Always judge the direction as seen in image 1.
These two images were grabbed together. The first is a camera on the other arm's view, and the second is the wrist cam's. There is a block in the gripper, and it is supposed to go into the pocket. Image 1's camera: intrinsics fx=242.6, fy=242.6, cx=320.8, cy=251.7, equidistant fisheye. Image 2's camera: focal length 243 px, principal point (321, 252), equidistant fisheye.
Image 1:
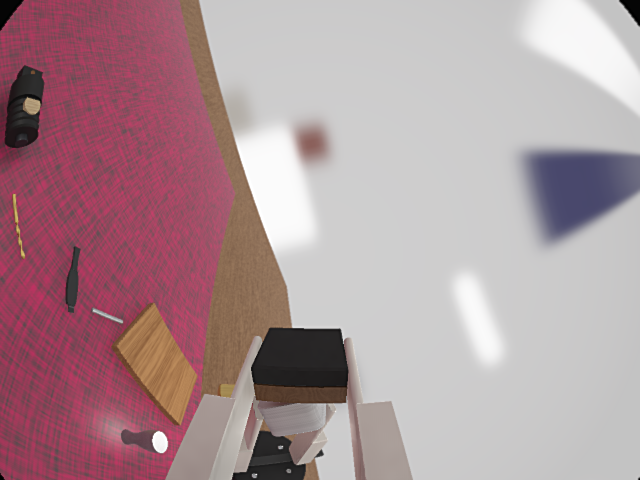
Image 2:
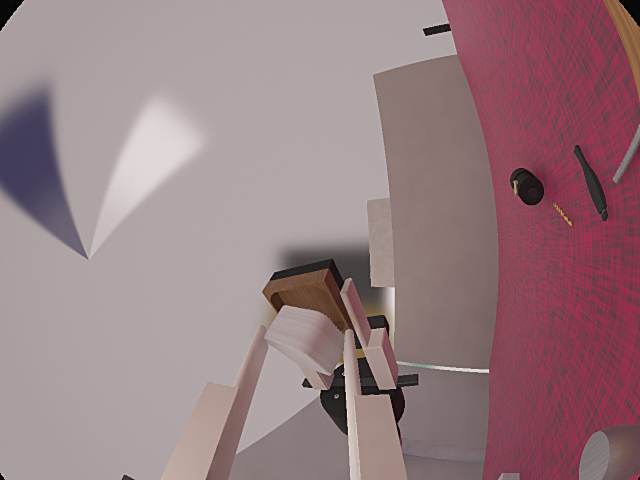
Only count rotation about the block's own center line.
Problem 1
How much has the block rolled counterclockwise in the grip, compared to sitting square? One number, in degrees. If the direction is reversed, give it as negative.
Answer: -33
